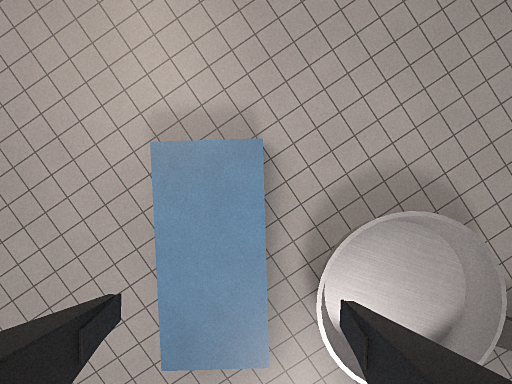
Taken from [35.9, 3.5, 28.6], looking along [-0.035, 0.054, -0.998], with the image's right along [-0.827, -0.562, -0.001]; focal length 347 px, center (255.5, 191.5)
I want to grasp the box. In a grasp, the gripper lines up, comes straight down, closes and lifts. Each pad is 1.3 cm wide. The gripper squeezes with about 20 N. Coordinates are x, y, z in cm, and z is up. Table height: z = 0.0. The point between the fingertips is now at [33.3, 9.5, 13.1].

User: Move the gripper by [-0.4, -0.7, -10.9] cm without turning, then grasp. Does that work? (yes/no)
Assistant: no
